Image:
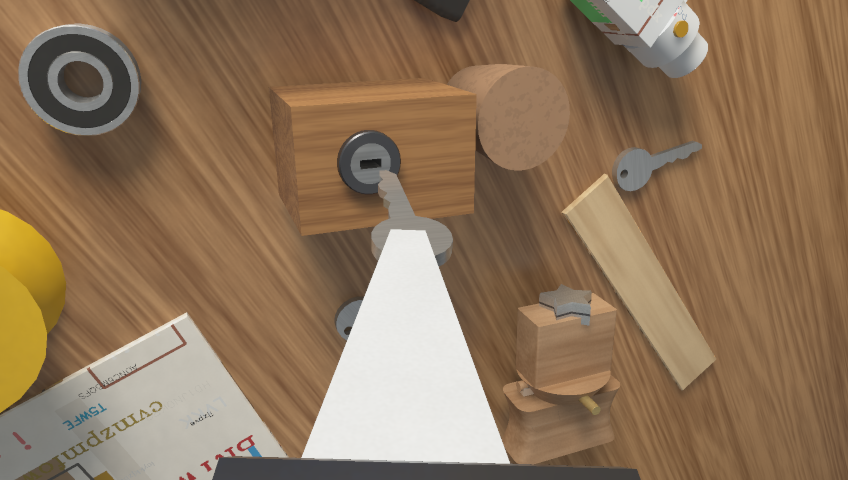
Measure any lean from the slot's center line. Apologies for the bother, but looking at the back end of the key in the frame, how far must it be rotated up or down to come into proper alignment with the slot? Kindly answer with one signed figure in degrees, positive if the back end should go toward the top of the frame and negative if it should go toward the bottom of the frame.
+11°
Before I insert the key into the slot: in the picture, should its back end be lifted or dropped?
Lifted
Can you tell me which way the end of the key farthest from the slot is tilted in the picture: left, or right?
Left
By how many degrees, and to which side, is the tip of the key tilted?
6° to the right
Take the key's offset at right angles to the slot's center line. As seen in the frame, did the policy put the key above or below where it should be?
Below
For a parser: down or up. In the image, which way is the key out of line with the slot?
down
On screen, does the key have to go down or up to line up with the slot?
Up
